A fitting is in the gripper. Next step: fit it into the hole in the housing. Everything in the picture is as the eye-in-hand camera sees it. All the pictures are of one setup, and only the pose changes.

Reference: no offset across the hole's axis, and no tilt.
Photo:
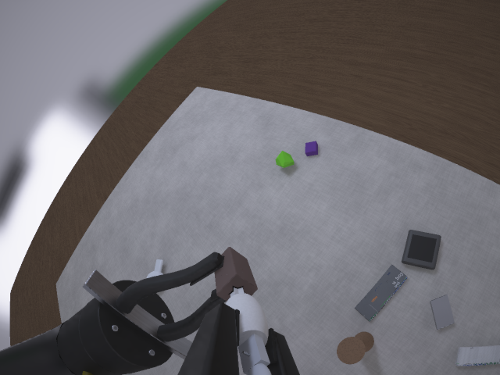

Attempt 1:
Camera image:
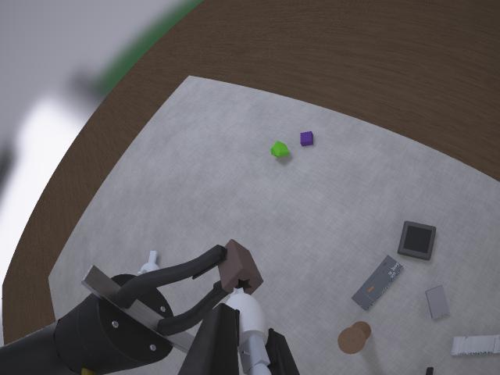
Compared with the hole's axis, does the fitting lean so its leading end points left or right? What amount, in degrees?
2 degrees right

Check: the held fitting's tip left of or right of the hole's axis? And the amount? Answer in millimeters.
4 mm left

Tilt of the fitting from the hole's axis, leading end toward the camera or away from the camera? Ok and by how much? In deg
3 degrees away
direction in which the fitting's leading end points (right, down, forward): [-0.17, -0.19, 0.97]

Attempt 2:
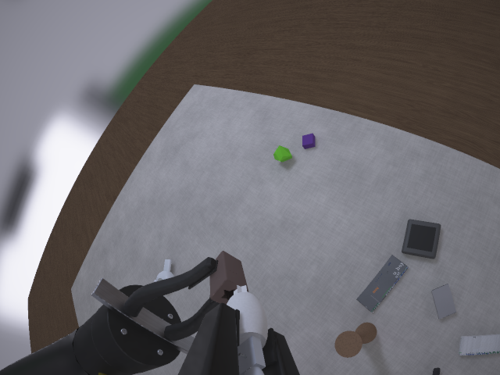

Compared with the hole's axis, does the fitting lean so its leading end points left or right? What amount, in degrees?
3 degrees right

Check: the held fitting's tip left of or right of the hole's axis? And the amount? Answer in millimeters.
6 mm right

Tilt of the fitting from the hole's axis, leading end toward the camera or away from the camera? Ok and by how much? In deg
1 degree toward
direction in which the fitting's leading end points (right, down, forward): [-0.11, -0.25, 0.96]

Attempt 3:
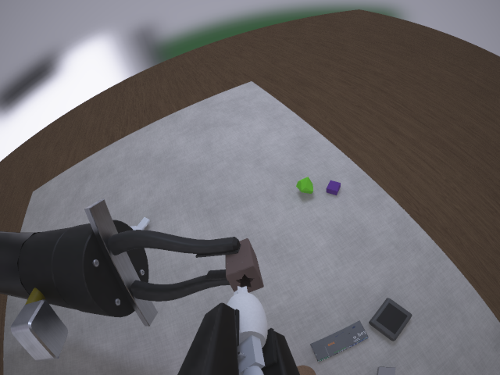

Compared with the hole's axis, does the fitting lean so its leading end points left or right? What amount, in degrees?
0 degrees

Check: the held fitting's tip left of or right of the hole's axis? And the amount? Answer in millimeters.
2 mm left

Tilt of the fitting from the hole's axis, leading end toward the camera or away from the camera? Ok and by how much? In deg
0 degrees
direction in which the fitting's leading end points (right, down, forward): [-0.10, -0.22, 0.97]

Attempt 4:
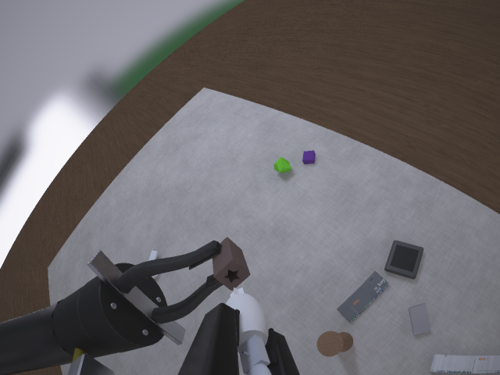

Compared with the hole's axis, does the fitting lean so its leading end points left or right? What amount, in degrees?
0 degrees

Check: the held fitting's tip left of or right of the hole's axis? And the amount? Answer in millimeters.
1 mm right

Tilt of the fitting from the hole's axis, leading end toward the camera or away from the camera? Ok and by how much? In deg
0 degrees
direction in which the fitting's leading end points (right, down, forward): [-0.17, -0.19, 0.97]

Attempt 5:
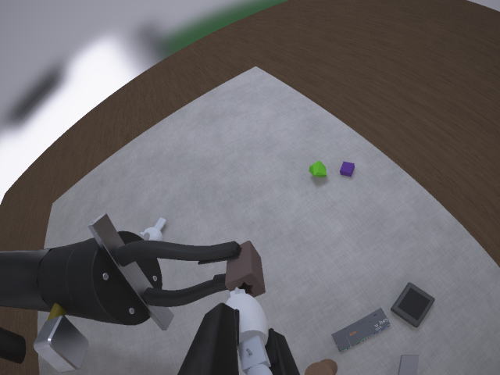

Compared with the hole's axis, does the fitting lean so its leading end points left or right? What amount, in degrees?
8 degrees left

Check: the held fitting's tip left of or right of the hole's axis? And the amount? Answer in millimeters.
4 mm left

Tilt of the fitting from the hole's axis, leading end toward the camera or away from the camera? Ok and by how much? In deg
5 degrees away
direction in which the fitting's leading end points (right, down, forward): [-0.17, -0.19, 0.97]

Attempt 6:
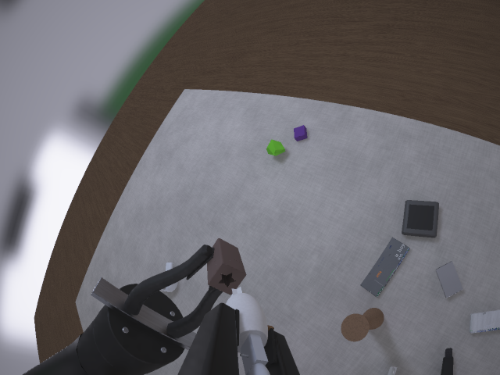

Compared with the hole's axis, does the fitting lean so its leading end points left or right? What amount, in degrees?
0 degrees

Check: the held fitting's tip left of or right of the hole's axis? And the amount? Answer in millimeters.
4 mm right

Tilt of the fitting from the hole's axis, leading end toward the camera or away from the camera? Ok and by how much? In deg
0 degrees
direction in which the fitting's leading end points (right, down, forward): [-0.17, -0.19, 0.97]

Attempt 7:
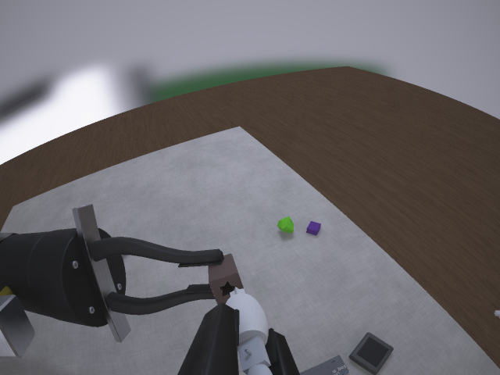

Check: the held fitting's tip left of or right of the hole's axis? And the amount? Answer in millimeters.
4 mm right

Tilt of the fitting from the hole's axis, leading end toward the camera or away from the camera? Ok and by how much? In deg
9 degrees toward
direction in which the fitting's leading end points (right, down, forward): [-0.17, -0.19, 0.97]
